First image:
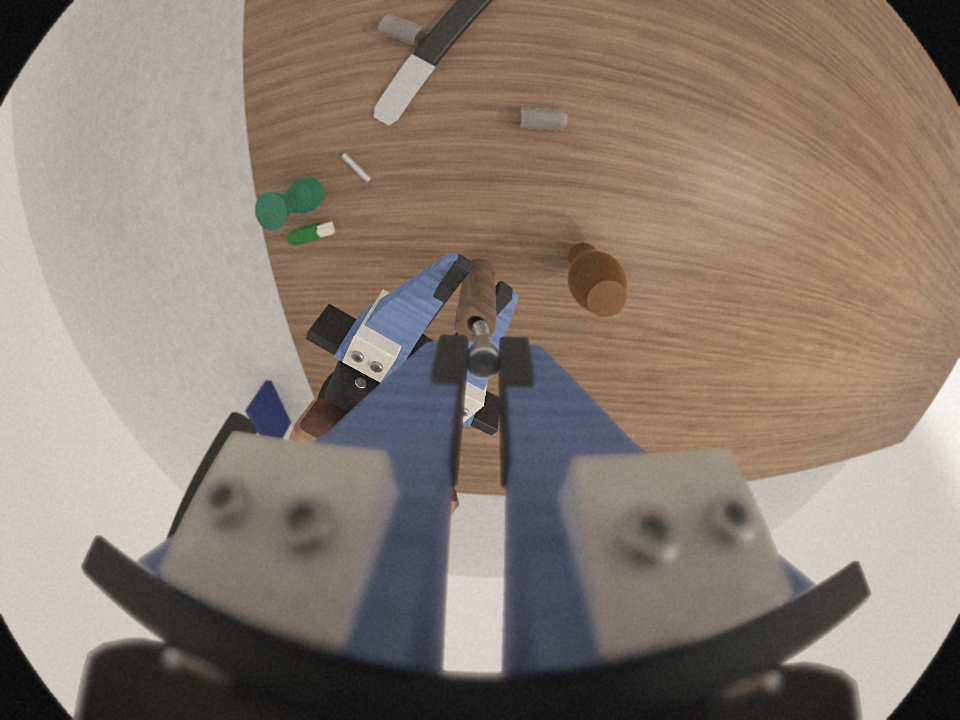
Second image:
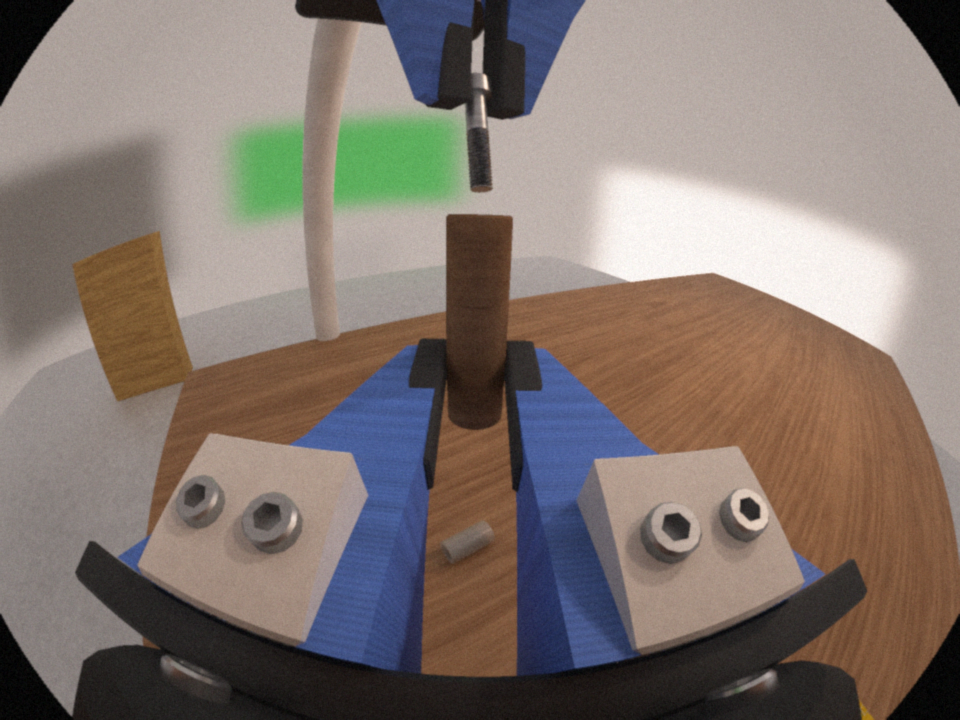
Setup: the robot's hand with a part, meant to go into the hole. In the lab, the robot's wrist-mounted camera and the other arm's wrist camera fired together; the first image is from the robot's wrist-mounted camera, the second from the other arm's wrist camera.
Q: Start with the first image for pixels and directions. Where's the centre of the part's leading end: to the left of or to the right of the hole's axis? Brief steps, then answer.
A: Leading end at [480, 328], hole at [475, 325]
Gap along the axis ≈ 4.3 mm
Pushed straight in, it lands at [480, 319]
Its miss has a component of 4.9 px right
Scale that way ≈ 3.89 px/mm
Offset = 4.9 / 3.89 = 1.3 mm
Final answer: right
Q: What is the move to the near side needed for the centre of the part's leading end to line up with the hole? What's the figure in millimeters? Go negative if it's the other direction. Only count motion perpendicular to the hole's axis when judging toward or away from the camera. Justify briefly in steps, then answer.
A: The first image: leading end at [480, 328], hole at [475, 325]
The second image: leading end at [481, 189], hole at [479, 214]
Let g be the gap along the axis, d the offset away from the first image's camera, and s the offset to the right in the first image
s ≈ 1.2 mm
In the first image it looks 0.6 mm out along the axis: 0.49 g + 0.87 d - 0.01 s = 0.6
In the second image it looks 4.4 mm out along the axis: 1.0 g - 0.01 d + 0.01 s = 4.4
Solving: g = 4.4 mm, d = -1.8 mm
Final answer: -1.8
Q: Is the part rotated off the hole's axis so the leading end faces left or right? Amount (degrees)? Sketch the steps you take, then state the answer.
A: Leading end at [480, 328]
20 mm back along its center line: [483, 357]
If it were straight, that would be at [477, 379]
The difference has a component of 4.1 px right
At about 5.19 px/mm, that's 4.1 / 5.19 = 0.8 mm
Its back end leans asin(0.8 / 20) = 2° that way, so its leading end points left
Final answer: left, 2°
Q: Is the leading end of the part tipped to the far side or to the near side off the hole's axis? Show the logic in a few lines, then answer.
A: If it were straight, the part would be seen about 30° from end-on
It's seen about 16° from end-on
Its back end leans 30 - 16 = 14° to the near side, so its leading end points to the far side
Final answer: far side
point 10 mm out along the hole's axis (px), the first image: [473, 346]
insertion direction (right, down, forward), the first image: [0.03, -0.58, 0.82]
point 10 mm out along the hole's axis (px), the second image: [481, 155]
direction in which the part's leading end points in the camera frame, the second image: [0.06, 0.98, 0.21]
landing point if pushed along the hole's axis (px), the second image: [480, 214]
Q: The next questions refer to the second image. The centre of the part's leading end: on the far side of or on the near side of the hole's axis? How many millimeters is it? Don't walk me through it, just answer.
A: far side, 2.2 mm
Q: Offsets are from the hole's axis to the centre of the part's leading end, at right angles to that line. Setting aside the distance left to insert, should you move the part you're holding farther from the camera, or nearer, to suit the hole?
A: Nearer
